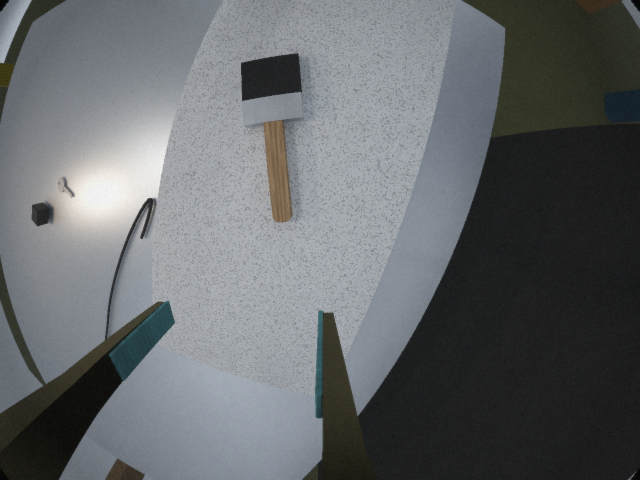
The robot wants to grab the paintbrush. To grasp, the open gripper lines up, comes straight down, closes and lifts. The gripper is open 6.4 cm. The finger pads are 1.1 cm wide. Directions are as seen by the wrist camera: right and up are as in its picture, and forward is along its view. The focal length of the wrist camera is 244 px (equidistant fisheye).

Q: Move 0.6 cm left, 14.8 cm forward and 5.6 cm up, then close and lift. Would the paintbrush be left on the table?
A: No.
